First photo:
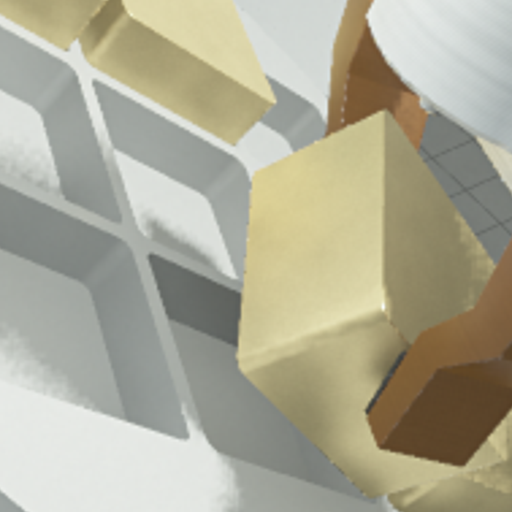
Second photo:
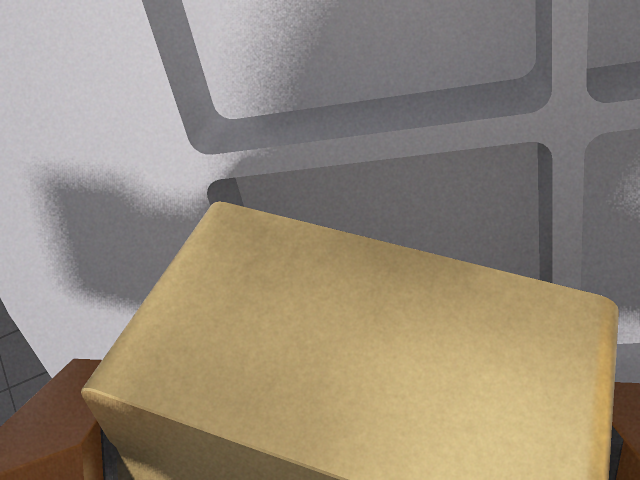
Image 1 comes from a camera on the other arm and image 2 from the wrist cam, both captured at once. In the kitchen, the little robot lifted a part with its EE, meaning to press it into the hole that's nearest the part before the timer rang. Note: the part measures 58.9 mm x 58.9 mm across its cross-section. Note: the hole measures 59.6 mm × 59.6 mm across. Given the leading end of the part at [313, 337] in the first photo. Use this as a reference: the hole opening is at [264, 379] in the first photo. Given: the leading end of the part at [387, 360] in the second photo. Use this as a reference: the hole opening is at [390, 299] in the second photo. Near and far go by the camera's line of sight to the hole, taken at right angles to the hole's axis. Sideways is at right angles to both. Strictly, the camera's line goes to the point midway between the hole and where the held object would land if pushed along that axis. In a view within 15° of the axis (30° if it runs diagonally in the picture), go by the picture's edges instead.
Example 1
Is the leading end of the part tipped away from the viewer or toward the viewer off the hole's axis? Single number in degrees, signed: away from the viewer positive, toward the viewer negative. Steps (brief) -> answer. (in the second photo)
If it were straight, the part would be seen about 44° from end-on
It's seen about 58° from end-on
Its tail end leans 58 - 44 = 14° away from the viewer, so its leading end points toward the viewer
Final answer: -14
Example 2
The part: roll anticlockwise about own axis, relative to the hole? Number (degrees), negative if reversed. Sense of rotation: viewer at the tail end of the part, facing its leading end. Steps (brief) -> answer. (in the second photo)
Across its leading end, its midline runs from [232, 314] to [565, 413]
Matched to the hole, that would run from [240, 336] to [571, 390]
So it's rolled about 13° clockwise
Final answer: -13
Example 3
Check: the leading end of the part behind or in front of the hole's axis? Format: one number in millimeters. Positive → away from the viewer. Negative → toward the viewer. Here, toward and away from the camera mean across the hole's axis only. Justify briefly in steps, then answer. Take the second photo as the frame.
The second photo: leading end at [387, 360], hole at [390, 299]
The first photo: leading end at [313, 337], hole at [264, 379]
Let g be the gap along the axis, d the offset away from the second photo's camera, and s the offset to the right in the second photo
s ≈ 0.1 mm
In the second photo it looks 10.4 mm out along the axis: 0.63 g + 0.78 d = 10.4
In the first photo it looks 15.0 mm out along the axis: 0.9 g + 0.28 d + 0.34 s = 15.0
Solving: g = 16.7 mm, d = -0.1 mm
Final answer: -0.1
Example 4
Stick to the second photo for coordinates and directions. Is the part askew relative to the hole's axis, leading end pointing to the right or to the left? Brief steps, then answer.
Leading end at [387, 360]
20 mm back along its center line: [349, 467]
If it were straight, that would be at [381, 457]
The difference has a component of 31.0 px to the left
At about 6.77 px/mm, that's 31.0 / 6.77 = 4.6 mm
Its tail end leans asin(4.6 / 20) = 13° that way, so its leading end points to the right
Final answer: Right
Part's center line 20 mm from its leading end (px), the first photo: [391, 308]
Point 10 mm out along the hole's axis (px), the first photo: [293, 354]
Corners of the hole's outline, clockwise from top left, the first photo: [145, 249], [307, 323], [380, 506], [209, 449]
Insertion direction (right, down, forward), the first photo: [-0.63, 0.52, 0.58]
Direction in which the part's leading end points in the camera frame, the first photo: [-0.79, 0.24, 0.57]
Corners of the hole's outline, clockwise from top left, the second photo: [202, 181], [552, 139], [552, 401], [278, 410]
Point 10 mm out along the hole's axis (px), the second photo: [388, 334]
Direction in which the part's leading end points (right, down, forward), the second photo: [0.35, -0.69, 0.63]
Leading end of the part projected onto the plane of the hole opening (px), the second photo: [390, 299]
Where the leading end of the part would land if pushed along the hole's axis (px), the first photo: [264, 379]
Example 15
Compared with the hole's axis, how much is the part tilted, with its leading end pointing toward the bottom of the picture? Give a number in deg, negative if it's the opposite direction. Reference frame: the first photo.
-18
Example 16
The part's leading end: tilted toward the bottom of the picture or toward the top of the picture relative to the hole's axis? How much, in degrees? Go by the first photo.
Up, 18°
